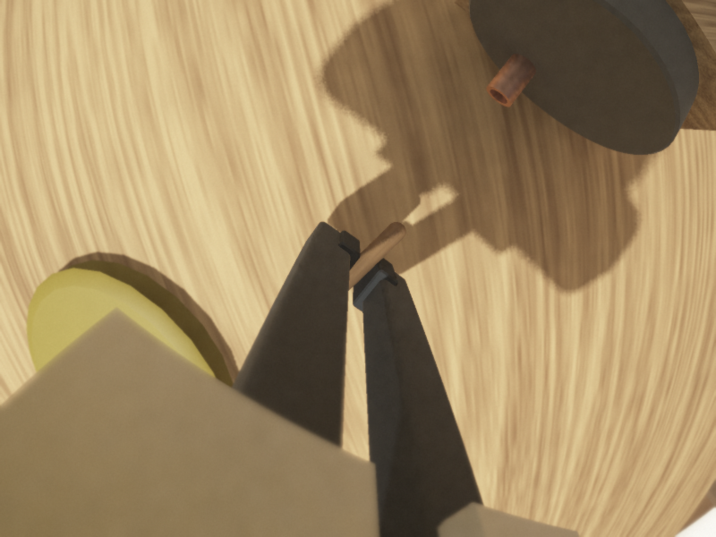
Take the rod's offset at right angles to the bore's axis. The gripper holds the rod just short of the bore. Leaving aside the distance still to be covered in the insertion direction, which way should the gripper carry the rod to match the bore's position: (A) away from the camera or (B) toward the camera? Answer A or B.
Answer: B
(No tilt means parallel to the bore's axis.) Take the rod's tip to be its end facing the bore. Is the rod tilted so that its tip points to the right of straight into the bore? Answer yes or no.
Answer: yes
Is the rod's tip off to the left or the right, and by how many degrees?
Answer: The right, 7°
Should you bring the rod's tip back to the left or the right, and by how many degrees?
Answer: The left, 7°
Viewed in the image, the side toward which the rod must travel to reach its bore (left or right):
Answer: Left
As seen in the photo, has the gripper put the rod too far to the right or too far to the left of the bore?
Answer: It has put it too far to the right.
